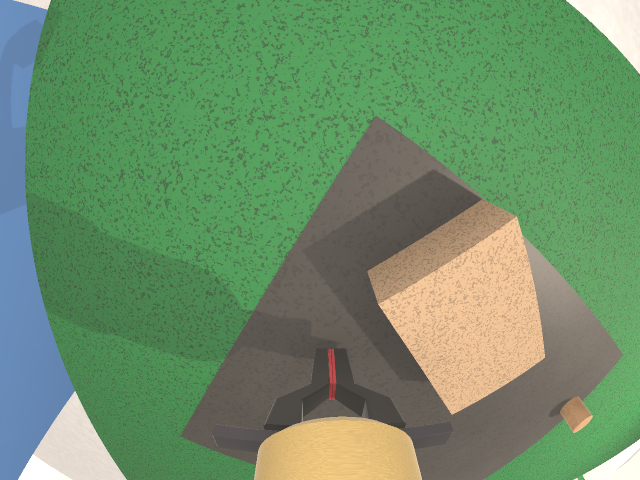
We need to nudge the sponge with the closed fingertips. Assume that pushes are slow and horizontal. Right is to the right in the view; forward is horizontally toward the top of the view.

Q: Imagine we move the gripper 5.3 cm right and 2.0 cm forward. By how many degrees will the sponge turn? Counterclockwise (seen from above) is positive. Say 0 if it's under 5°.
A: 0

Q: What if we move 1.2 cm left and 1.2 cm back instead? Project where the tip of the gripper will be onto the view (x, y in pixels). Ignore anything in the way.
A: (308, 372)

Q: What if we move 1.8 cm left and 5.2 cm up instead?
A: (290, 441)
